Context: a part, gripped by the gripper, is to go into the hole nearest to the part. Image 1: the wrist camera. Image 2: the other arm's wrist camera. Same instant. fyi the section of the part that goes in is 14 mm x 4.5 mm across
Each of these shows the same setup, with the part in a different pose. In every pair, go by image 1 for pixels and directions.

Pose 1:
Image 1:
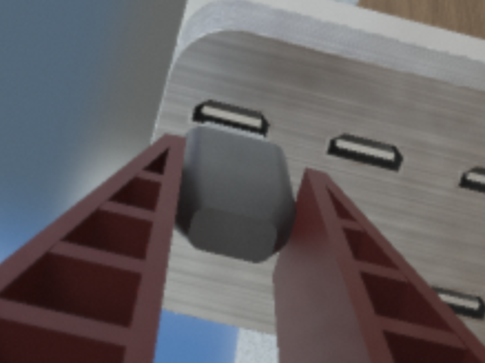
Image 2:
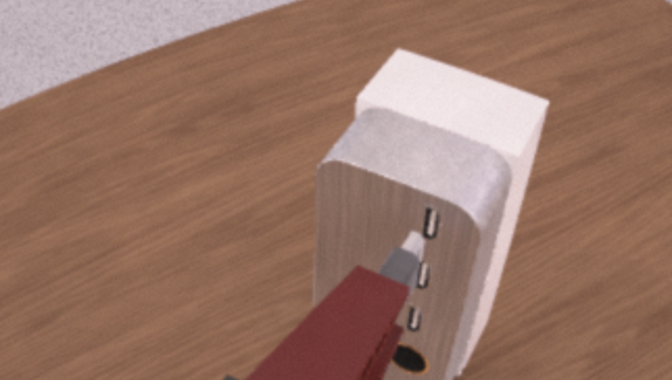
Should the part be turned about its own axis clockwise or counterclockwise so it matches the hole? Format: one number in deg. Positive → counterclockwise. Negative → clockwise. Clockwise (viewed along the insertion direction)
0.0
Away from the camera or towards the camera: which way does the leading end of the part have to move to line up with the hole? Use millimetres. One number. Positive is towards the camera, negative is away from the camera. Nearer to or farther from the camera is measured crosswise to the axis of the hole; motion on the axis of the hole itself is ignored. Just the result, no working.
0
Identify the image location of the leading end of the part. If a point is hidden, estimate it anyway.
x=231, y=140

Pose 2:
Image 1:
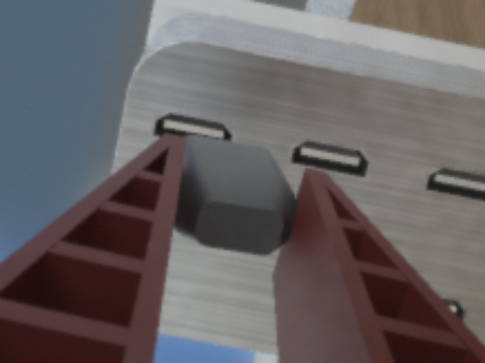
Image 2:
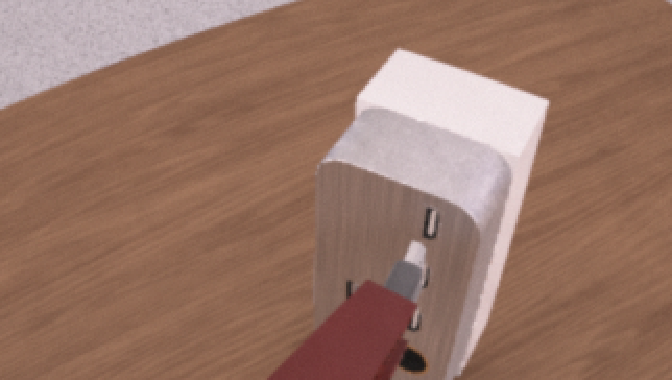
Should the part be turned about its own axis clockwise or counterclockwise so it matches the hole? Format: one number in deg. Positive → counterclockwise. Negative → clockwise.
-0.2
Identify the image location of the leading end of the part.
x=217, y=151

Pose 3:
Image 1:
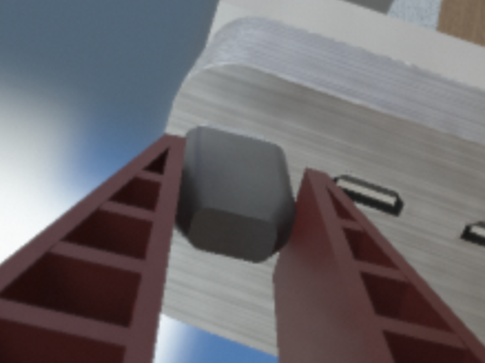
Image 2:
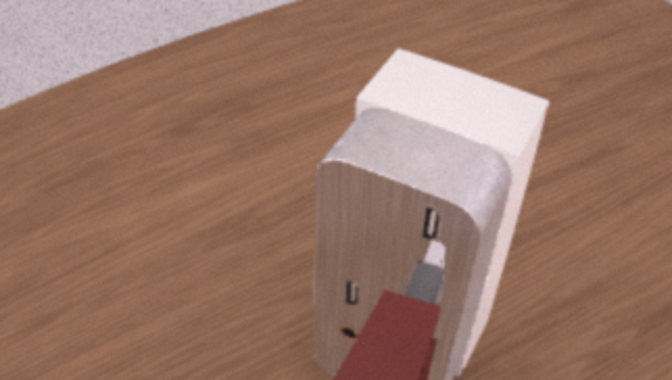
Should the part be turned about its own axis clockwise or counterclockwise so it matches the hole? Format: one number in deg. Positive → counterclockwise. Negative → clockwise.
-2.2
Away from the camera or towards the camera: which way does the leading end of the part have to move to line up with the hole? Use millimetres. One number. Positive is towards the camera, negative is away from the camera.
-7
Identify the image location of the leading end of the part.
x=231, y=140

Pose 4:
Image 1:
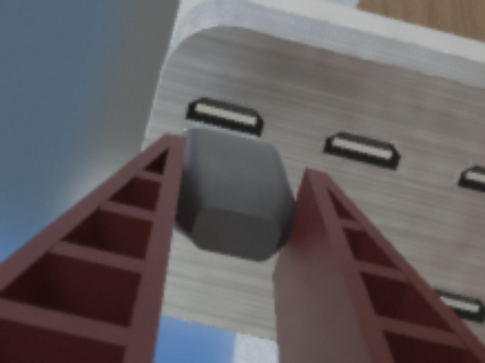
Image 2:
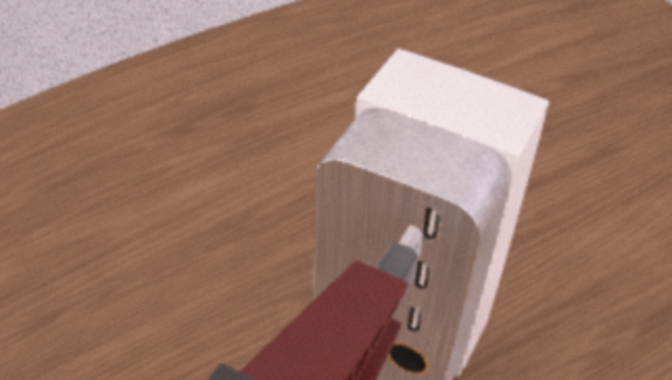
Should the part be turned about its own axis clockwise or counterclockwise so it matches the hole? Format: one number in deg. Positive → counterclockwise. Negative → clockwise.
0.0
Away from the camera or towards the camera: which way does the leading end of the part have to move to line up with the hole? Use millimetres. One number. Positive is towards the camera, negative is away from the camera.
+2
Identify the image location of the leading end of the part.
x=224, y=140

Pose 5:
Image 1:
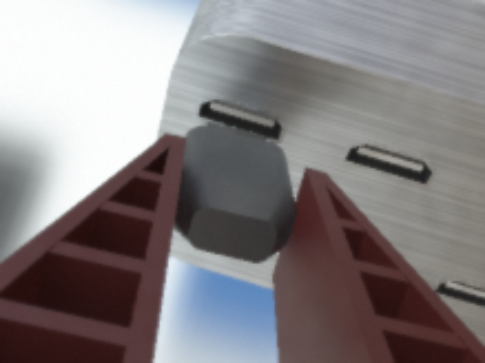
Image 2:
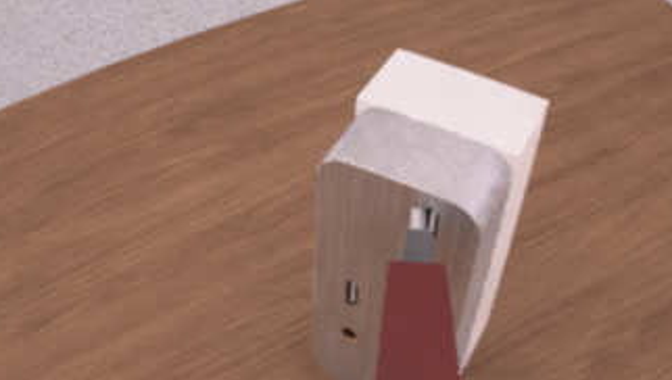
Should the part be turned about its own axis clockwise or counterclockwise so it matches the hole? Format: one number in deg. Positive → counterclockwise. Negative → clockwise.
0.0
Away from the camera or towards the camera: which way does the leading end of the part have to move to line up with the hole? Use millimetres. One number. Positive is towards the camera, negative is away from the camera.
+4
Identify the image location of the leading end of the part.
x=231, y=140
